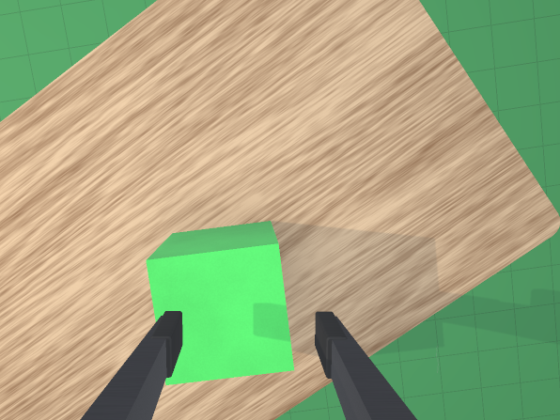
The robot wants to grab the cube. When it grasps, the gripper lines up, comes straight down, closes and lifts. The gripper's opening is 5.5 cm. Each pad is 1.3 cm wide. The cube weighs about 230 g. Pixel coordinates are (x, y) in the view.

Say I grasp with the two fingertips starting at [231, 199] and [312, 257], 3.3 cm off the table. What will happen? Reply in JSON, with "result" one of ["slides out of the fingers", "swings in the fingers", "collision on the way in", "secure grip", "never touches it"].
{"result": "slides out of the fingers"}
